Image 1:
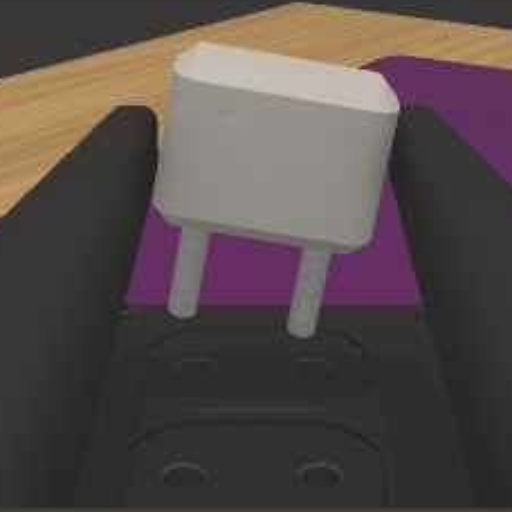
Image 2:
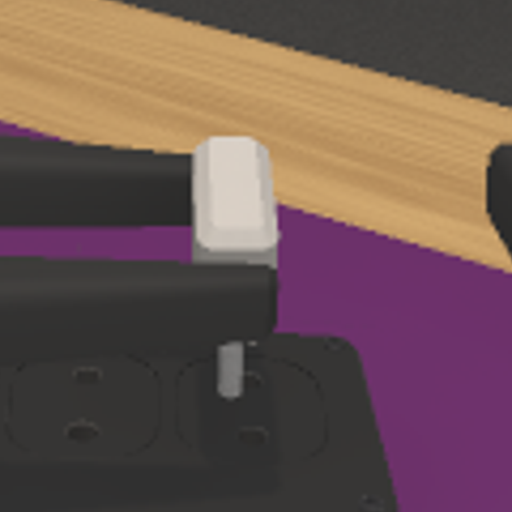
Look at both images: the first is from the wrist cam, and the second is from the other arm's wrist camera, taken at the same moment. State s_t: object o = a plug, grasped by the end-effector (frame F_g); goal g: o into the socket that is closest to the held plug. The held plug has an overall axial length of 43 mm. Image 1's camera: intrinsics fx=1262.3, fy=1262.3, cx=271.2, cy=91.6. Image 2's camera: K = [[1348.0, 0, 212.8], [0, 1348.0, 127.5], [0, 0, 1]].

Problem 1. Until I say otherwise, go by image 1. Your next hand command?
Tilt the plug's upper end 10.2 deg to the left and 2.7 deg further from the camera, pivoting on its tip. Move the plug 2.2 mm to the right and 4.9 mm further from the camera. Then guide it straight in.

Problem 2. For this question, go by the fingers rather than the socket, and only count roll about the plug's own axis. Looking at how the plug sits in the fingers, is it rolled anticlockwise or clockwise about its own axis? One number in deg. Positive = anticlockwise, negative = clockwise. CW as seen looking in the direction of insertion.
-0.2

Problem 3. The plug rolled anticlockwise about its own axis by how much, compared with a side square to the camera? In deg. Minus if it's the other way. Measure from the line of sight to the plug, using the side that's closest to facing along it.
3.5
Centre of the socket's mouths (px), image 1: [254, 365]
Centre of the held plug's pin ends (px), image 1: [240, 322]
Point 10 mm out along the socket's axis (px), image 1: [254, 309]
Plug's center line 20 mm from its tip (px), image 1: [263, 206]
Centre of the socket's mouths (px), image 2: [249, 406]
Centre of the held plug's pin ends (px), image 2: [227, 357]
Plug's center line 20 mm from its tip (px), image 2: [230, 279]
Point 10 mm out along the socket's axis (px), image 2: [253, 364]
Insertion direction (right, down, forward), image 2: [-0.06, 0.92, 0.39]
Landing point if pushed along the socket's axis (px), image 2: [224, 400]
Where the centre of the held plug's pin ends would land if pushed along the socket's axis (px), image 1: [241, 380]

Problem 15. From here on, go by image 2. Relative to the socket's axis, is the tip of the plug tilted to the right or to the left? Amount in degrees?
1.4 deg right
